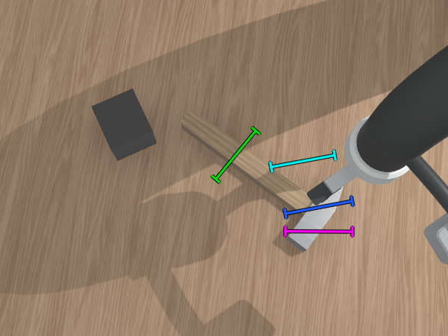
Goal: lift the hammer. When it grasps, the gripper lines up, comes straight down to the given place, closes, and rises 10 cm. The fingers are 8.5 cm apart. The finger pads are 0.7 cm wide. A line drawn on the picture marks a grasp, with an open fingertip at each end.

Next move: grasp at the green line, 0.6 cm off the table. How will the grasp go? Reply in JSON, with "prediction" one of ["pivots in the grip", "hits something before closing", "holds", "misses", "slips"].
{"prediction": "pivots in the grip"}
